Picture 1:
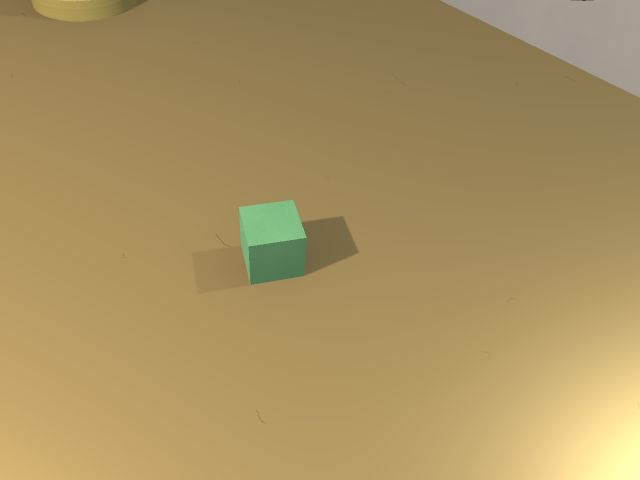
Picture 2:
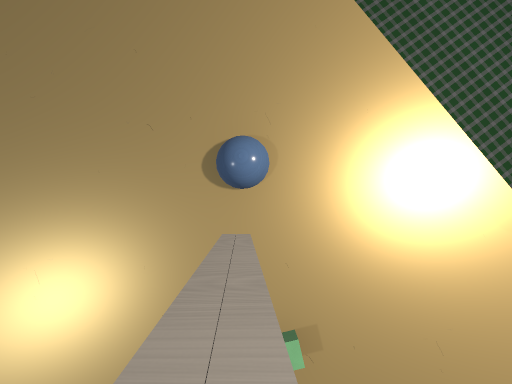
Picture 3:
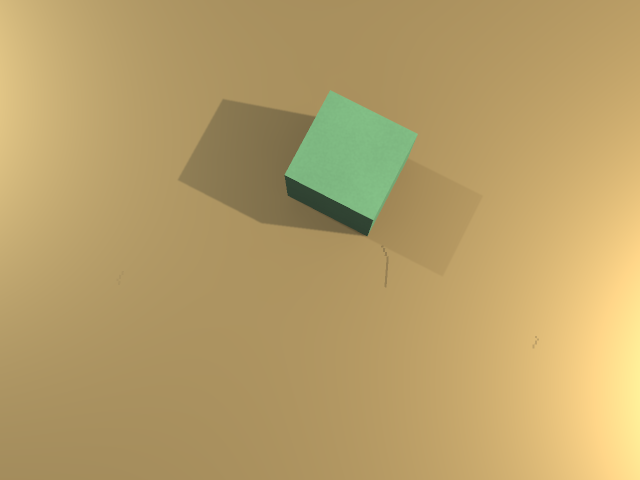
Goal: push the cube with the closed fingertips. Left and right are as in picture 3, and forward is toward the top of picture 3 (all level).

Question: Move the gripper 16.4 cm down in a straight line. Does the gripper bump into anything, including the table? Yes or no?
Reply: No
